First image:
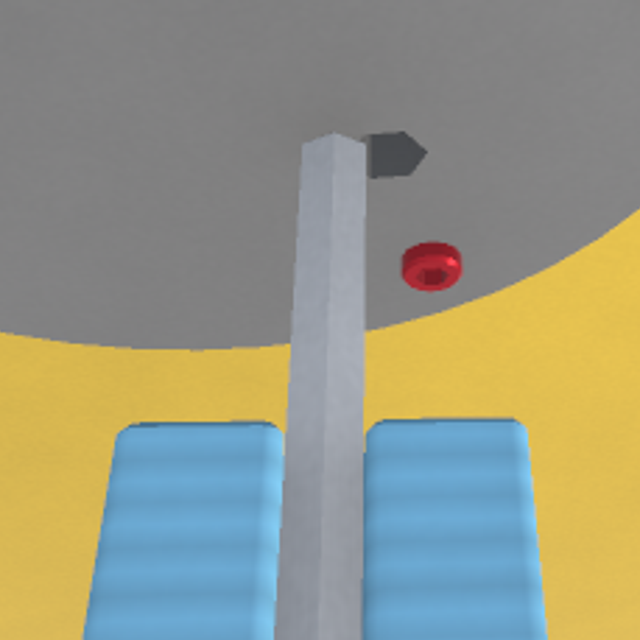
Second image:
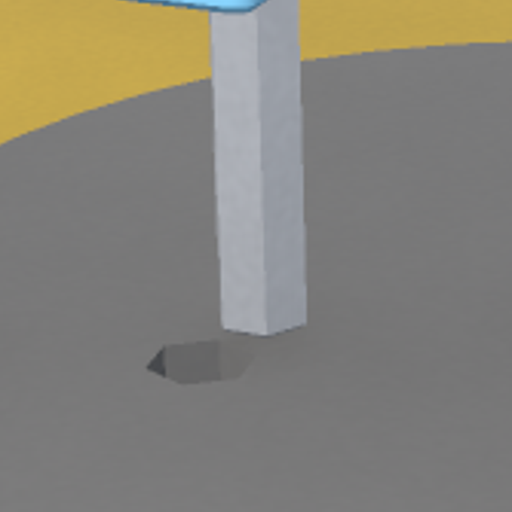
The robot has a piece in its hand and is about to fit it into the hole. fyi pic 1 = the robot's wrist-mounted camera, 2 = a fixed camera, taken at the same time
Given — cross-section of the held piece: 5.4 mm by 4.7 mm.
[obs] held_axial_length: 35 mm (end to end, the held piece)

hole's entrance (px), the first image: (387, 155)
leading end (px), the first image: (334, 151)
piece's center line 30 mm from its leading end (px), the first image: (319, 600)
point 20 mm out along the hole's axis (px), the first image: (389, 415)
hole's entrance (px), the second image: (200, 362)
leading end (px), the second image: (263, 321)
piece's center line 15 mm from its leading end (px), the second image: (255, 70)
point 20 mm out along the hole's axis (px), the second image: (187, 23)
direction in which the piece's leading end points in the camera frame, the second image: [0.06, 0.91, 0.42]
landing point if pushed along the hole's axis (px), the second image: (263, 339)
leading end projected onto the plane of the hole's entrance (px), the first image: (334, 139)
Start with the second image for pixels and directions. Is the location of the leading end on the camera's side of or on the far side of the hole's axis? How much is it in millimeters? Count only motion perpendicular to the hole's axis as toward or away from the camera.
far side, 2.8 mm
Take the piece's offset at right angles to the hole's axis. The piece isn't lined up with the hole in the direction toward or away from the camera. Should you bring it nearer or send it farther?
Nearer
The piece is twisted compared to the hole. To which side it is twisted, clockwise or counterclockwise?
Counterclockwise
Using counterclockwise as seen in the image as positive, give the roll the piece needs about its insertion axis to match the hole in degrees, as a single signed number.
-22
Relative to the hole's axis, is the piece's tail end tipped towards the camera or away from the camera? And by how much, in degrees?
0°
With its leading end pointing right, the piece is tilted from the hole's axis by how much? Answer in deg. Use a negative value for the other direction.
0
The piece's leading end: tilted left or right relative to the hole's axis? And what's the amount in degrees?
0°
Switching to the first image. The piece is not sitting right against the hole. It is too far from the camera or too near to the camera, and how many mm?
Too near to the camera, by 2.0 mm.
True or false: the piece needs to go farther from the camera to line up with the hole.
True
